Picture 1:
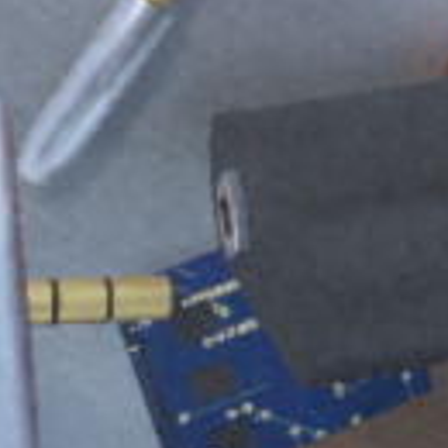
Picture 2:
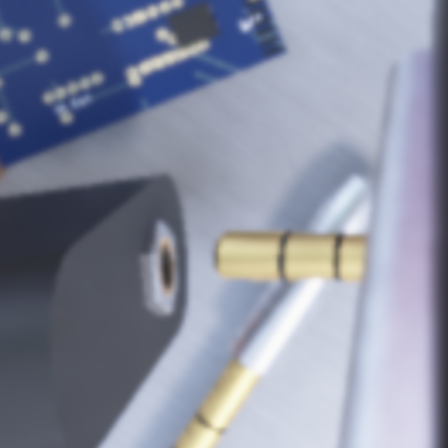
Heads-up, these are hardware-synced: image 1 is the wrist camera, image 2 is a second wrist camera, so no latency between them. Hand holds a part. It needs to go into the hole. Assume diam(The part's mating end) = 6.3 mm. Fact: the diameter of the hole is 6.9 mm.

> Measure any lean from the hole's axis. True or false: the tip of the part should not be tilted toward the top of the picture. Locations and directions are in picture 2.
True

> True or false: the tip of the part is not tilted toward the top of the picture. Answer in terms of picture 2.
False

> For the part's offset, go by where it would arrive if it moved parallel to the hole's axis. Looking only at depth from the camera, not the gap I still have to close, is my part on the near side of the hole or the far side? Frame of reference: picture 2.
It's on the near side.

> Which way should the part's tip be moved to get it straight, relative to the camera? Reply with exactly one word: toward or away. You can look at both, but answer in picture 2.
toward

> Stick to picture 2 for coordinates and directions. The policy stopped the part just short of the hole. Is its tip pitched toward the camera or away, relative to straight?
Its tip is pitched away from the camera.
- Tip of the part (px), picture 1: (170, 297)
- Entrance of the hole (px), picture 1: (225, 216)
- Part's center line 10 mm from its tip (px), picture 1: (101, 300)
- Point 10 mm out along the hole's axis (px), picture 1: (161, 225)
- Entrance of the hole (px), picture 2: (166, 266)
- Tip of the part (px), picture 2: (218, 254)
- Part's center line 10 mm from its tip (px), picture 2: (290, 255)
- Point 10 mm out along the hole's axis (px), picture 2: (233, 256)
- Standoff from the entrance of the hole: 11.7 mm
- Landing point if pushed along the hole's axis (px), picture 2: (132, 267)
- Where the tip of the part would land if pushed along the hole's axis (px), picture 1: (252, 285)

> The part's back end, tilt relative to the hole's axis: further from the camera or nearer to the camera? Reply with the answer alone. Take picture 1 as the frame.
Nearer

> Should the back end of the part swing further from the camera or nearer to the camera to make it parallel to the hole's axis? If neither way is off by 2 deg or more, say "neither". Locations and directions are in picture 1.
Further
